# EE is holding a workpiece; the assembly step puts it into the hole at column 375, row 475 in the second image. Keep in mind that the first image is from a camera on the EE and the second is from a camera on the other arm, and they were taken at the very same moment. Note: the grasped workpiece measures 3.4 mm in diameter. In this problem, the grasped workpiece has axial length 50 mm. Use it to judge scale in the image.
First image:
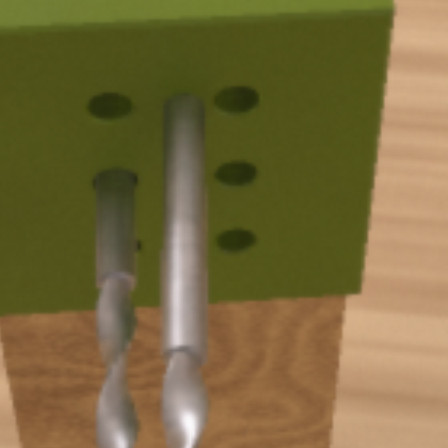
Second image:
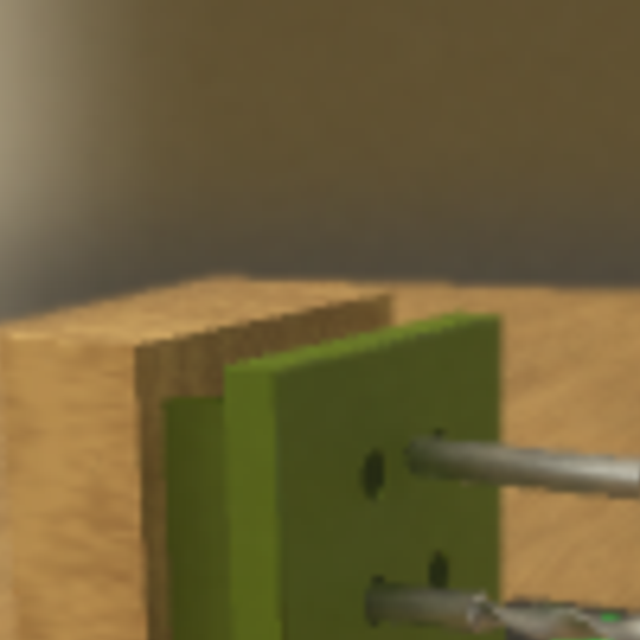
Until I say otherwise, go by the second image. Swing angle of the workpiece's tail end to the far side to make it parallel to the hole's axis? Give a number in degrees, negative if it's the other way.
+2.1
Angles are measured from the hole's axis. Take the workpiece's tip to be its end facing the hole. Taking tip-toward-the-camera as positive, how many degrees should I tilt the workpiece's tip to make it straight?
2.1 degrees
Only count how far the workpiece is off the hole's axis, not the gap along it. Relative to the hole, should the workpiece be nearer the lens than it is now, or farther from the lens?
Nearer
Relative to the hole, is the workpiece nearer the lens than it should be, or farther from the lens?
Farther
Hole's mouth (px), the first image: x=109, y=108
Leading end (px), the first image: x=183, y=102
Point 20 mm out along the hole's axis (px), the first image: x=110, y=333
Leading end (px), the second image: x=414, y=456
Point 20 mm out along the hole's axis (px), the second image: x=592, y=495
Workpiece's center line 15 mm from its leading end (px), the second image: x=569, y=472
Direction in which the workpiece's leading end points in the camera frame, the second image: [-0.85, -0.12, 0.52]
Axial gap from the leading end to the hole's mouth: 0.2 mm
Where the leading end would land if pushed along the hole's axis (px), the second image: x=412, y=456
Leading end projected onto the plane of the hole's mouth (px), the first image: x=183, y=101
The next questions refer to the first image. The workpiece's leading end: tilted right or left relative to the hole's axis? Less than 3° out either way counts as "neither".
neither
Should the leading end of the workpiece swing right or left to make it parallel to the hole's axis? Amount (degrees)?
2.2° left
